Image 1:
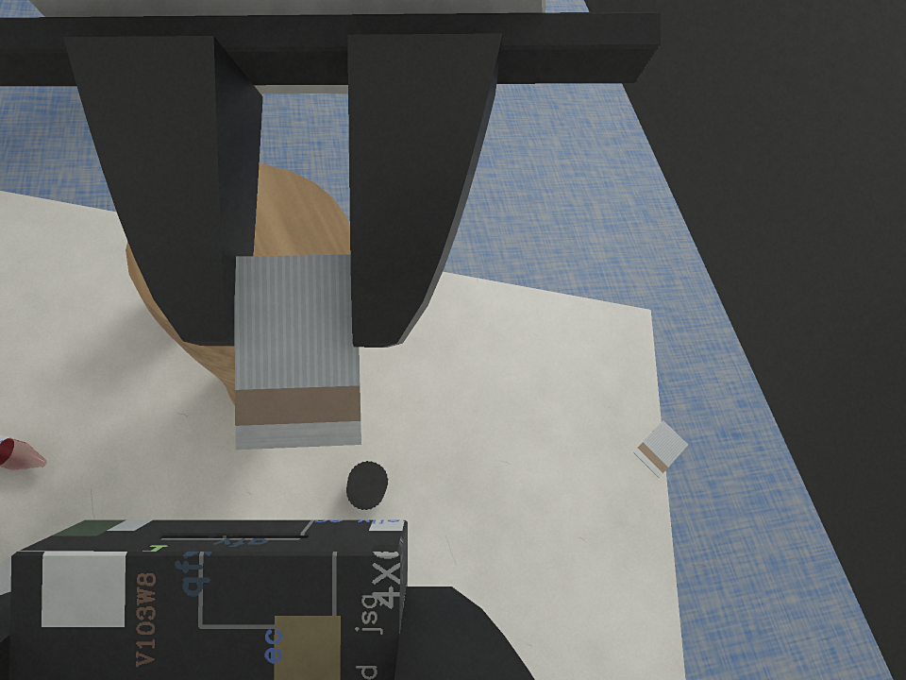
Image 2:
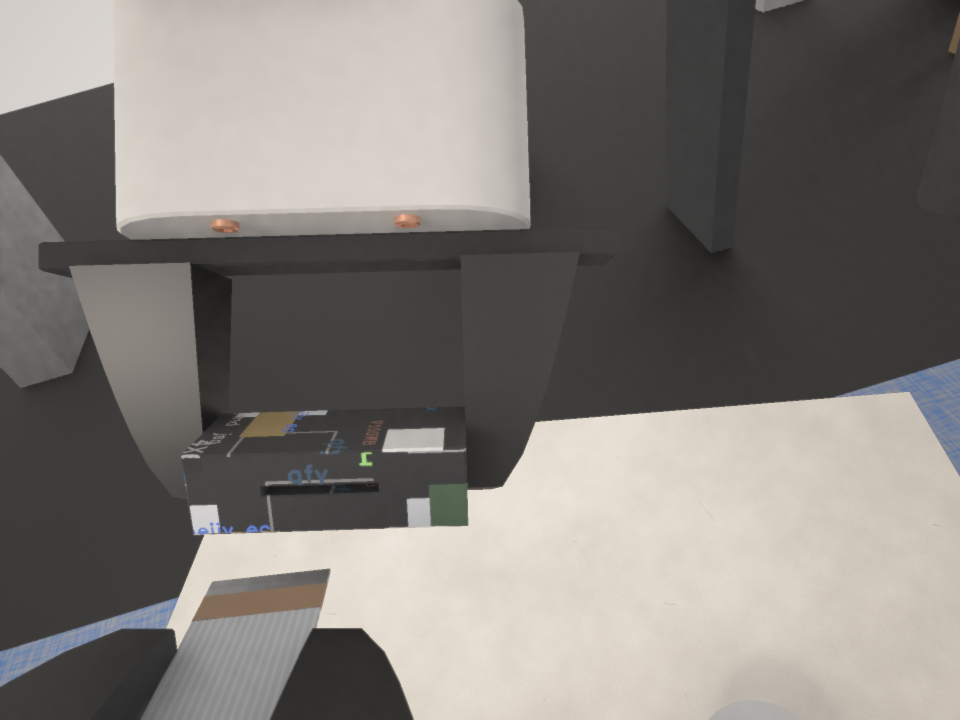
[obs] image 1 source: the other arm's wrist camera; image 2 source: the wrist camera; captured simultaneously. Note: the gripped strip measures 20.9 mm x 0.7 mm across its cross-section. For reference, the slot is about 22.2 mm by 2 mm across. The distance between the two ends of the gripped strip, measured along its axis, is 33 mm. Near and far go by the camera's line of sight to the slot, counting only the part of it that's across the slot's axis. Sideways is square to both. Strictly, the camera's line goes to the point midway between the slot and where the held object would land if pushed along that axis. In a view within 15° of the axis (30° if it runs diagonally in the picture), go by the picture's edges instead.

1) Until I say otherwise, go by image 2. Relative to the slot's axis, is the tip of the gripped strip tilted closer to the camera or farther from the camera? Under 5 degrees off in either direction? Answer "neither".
neither
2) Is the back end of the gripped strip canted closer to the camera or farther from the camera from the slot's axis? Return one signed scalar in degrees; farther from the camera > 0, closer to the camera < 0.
1.2
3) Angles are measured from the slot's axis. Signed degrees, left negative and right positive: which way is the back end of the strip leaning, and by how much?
+2.8°
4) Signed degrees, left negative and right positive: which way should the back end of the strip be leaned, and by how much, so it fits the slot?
-2.8°
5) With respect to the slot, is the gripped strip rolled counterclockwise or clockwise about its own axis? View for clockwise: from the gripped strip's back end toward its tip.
Counterclockwise
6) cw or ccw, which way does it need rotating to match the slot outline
cw
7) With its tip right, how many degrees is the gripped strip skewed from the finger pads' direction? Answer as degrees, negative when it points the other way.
-2.5
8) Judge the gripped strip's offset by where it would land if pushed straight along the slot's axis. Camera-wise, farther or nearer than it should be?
Farther
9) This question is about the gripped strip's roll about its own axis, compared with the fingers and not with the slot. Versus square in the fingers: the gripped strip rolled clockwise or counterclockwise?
Counterclockwise
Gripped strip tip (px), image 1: (299,447)
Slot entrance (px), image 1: (233,535)
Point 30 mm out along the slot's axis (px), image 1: (235,336)
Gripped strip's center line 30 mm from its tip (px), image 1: (296,271)
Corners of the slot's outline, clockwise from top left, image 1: (157,537), (163,533), (309,533), (306,537)
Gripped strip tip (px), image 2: (271,576)
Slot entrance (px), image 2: (320,489)
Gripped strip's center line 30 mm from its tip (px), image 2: (216,719)
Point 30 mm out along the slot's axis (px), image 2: (277,586)
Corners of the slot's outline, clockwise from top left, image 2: (261,487), (378,483), (379,492), (262,496)
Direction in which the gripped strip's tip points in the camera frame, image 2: [-0.05, -0.30, 0.95]
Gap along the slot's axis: 11.6 mm
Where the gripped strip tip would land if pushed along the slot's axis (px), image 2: (288,540)
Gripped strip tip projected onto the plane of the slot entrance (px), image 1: (298,516)
